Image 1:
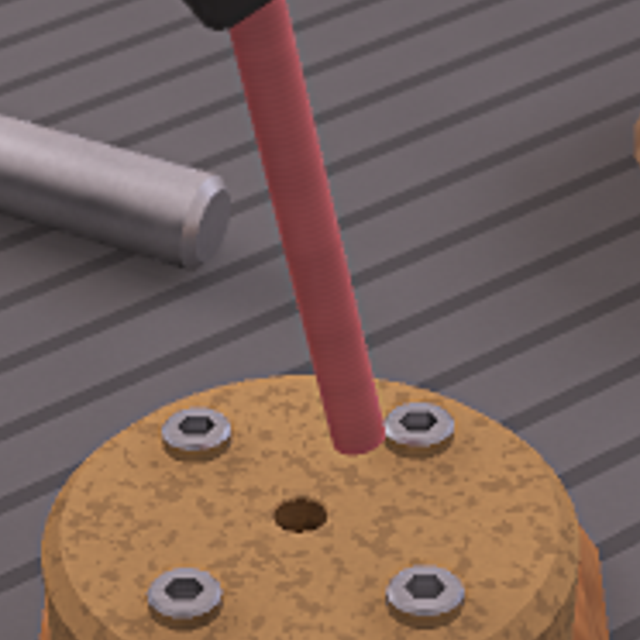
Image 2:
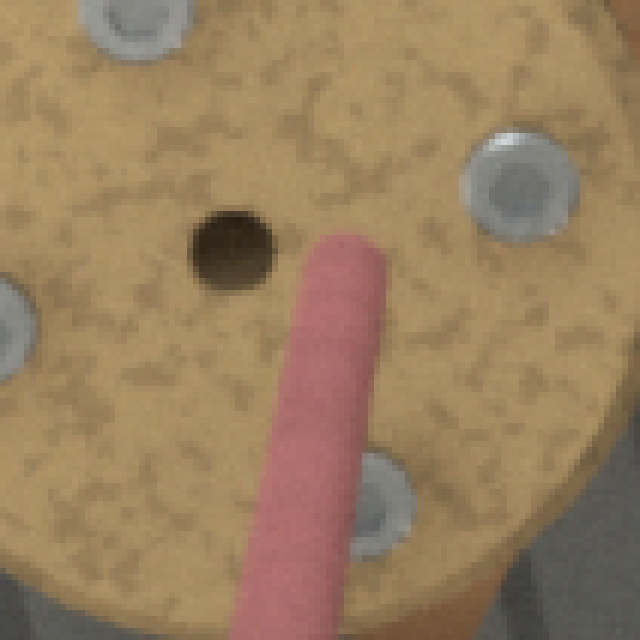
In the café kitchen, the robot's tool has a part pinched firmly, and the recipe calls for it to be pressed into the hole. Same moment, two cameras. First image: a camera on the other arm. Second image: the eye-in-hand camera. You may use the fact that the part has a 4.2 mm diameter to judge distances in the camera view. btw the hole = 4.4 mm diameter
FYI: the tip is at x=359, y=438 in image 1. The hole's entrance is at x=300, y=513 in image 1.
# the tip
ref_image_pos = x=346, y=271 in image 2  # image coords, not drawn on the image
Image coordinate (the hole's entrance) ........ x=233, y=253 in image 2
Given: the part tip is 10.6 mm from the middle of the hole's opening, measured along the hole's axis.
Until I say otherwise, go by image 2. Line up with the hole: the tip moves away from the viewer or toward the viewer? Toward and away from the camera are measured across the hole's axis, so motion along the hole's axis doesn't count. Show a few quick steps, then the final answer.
Image 2: tip at x=346, y=271, hole at x=233, y=253
Image 1: tip at x=359, y=438, hole at x=300, y=513
Let g be the gap along the axis, d the offset away from image 2's camera, and s the offset to the right in image 2
s ≈ 5.6 mm
In image 2 it looks 0.5 mm out along the axis: 0.31 g + 0.95 d - 0.05 s = 0.5
In image 1 it looks 5.7 mm out along the axis: 0.78 g - 0.26 d - 0.58 s = 5.7
Solving: g = 10.6 mm, d = -2.6 mm
So: Away
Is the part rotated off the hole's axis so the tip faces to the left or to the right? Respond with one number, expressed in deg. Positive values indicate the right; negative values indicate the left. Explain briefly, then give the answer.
Tip at x=346, y=271
20 mm back along its center line: x=307, y=498
If it were straight, that would be at x=354, y=424
The difference has a component of 46.0 px to the left
At about 24.11 px/mm, that's 46.0 / 24.11 = 1.9 mm
Its rear end leans asin(1.9 / 20) = 5° that way, so its tip points to the right
So: 5
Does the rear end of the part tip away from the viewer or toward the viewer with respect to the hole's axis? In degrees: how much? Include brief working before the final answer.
Tip at x=346, y=271
20 mm back along its center line: x=307, y=498
If it were straight, that would be at x=354, y=424
The difference has a component of 77.3 px away from the viewer
At about 23.04 px/mm, that's 77.3 / 23.04 = 3.4 mm
Its rear end leans asin(3.4 / 20) = 10° that way, so its tip points toward the viewer
So: Away, 10 deg
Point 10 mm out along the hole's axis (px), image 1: x=298, y=416
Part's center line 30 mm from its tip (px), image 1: x=277, y=98
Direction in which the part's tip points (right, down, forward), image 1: [0.31, 0.72, 0.62]
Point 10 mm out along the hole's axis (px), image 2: x=229, y=318
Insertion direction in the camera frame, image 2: [-0.01, -0.15, 0.99]
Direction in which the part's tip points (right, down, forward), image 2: [0.09, -0.31, 0.95]
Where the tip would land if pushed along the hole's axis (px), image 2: x=343, y=205
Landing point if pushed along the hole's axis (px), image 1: x=358, y=543
